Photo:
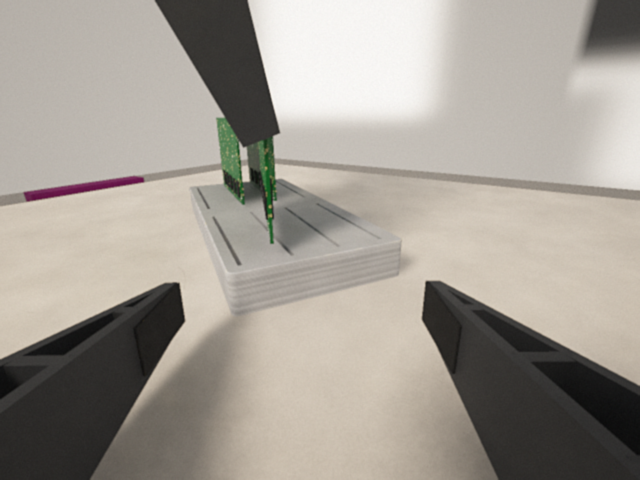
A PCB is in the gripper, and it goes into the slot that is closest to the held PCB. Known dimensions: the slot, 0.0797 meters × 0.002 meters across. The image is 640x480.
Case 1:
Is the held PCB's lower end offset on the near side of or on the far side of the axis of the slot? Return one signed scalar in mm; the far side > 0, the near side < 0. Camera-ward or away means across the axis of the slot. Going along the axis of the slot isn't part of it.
0

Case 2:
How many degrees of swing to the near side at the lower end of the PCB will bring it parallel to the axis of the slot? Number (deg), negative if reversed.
0

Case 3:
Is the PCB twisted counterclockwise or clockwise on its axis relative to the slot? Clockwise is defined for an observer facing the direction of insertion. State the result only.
Clockwise

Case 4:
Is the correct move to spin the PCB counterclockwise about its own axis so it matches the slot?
Yes
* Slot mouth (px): [267, 229]
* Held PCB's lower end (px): [267, 218]
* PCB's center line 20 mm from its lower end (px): [264, 182]
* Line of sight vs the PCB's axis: 73°
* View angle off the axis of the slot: 71°
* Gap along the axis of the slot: 7 mm
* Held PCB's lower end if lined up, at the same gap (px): [267, 218]
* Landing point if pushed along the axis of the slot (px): [267, 229]
